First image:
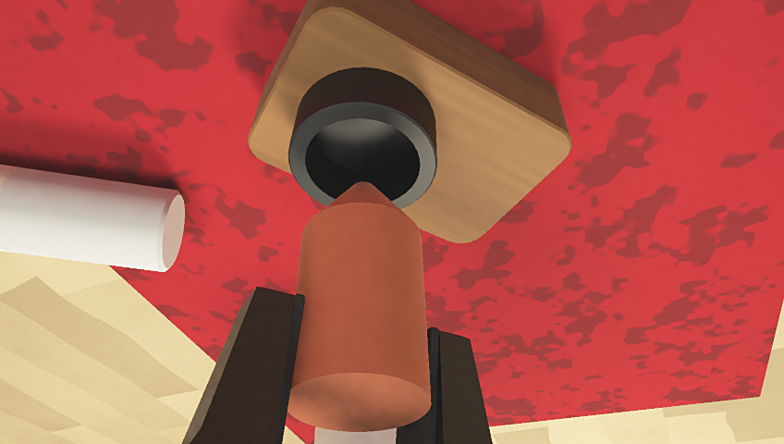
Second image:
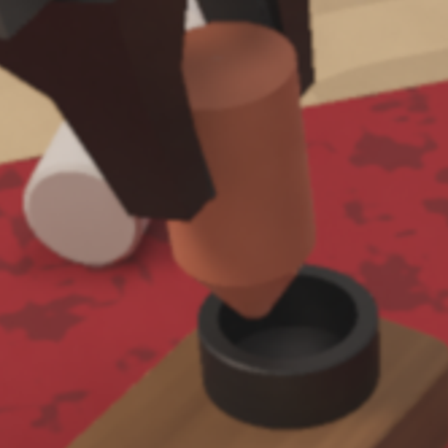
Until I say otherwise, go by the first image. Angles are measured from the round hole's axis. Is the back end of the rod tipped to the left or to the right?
right

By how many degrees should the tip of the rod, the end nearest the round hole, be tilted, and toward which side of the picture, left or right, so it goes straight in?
3° to the right

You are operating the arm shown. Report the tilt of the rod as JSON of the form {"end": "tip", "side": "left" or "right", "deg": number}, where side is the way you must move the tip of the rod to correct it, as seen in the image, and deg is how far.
{"end": "tip", "side": "right", "deg": 3}

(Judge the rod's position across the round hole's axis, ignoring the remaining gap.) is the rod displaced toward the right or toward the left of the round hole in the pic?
toward the right

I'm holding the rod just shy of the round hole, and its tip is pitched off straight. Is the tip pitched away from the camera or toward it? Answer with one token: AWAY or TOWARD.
TOWARD

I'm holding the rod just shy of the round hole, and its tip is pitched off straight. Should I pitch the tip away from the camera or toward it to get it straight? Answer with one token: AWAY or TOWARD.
AWAY

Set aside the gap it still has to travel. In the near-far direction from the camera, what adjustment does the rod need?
Move it nearer the camera.
